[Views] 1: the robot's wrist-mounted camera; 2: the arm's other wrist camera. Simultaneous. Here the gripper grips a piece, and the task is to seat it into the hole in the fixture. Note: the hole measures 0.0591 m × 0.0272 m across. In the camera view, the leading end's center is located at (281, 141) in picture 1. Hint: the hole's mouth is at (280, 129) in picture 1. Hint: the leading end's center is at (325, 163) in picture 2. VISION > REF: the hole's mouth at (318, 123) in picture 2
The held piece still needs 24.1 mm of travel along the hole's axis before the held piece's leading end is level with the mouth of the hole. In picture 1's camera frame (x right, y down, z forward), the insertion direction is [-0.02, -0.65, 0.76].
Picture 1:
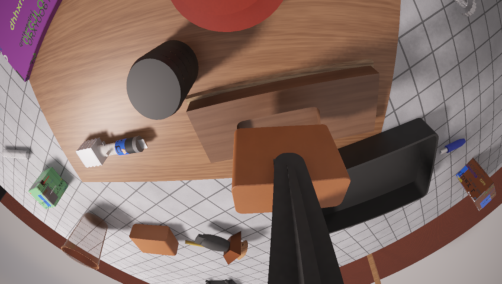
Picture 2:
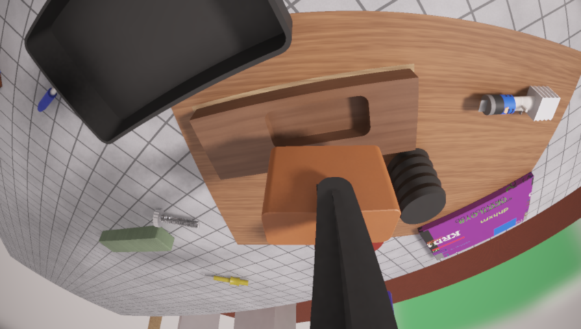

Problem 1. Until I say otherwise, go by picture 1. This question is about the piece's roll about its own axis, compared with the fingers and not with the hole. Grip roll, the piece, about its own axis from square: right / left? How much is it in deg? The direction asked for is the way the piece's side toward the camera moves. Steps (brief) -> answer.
Across its leading end, its midline runs from (235, 144) to (325, 139)
Square in the fingers, that would run from (235, 144) to (325, 139)
So it's rolled about 0°
=> 0°
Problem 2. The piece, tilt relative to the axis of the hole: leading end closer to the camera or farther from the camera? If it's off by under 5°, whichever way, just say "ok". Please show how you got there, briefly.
If it were straight, the piece would be seen about 41° from end-on
It's seen about 41° from end-on
Its rear end leans 41 - 41 = 0°
=> ok
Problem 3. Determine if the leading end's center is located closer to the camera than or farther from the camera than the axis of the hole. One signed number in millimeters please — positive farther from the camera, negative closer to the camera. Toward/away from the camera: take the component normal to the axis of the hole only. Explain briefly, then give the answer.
Picture 1: leading end at (281, 141), hole at (280, 129)
Picture 2: leading end at (325, 163), hole at (318, 123)
Let g be the gap along the axis, d the offset away from picture 1's camera, and s the offset to the right in picture 1
s ≈ -0.6 mm
In picture 1 it looks 7.4 mm out along the axis: 0.62 g + 0.79 d = 7.4
In picture 2 it looks 20.8 mm out along the axis: 0.53 g - 0.84 d + 0.08 s = 20.8
Solving: g = 24.1 mm, d = -9.6 mm
=> -9.6
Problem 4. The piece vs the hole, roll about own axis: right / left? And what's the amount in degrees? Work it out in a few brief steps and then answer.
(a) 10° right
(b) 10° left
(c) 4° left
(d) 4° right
Across its leading end, its midline runs from (235, 144) to (325, 139)
Matched to the hole, that would run from (237, 150) to (326, 132)
So it's rolled about 10° right
=> a
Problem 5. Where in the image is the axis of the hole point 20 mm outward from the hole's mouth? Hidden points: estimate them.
(284, 148)
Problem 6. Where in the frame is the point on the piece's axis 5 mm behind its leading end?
(282, 147)
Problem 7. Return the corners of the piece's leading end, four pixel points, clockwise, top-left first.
(233, 128), (328, 123), (322, 153), (237, 158)
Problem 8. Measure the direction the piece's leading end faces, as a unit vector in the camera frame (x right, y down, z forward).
[-0.02, -0.65, 0.76]
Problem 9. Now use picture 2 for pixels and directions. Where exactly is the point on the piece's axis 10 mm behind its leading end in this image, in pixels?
(326, 176)
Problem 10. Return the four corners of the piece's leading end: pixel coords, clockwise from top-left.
(269, 146), (380, 144), (373, 178), (274, 180)
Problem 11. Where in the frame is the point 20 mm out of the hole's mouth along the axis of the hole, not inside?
(320, 144)
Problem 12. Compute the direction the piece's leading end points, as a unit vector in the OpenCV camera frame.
[0.04, -0.66, 0.75]
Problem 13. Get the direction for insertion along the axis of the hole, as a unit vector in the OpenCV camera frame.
[0.04, -0.66, 0.75]
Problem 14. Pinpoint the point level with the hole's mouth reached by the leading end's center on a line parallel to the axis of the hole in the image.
(322, 136)
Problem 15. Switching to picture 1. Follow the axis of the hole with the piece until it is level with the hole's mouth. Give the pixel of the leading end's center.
(277, 118)
